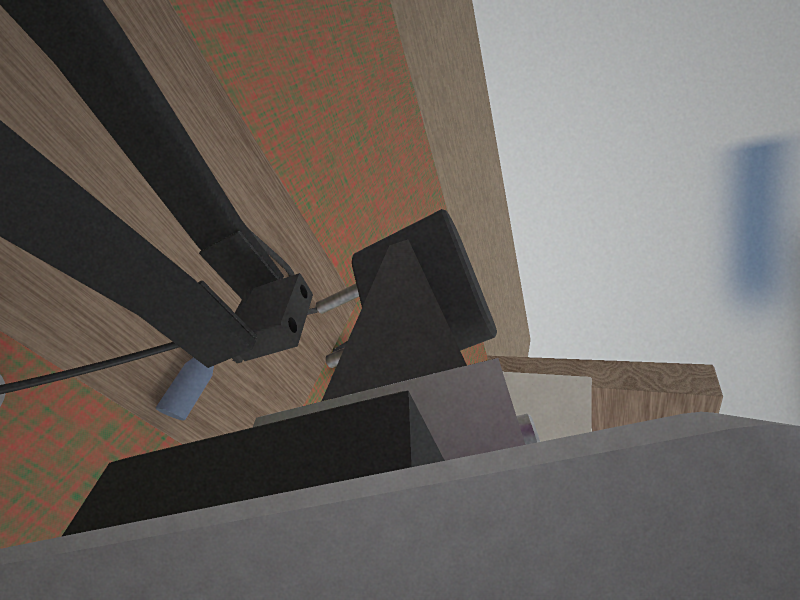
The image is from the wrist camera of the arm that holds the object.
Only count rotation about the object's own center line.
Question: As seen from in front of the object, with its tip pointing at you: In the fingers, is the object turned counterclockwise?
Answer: No

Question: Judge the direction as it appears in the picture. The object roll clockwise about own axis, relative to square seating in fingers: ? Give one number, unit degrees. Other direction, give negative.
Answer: -31

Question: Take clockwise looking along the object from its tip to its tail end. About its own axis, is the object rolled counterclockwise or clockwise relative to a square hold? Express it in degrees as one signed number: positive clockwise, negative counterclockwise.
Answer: 31

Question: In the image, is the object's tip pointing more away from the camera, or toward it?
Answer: Away
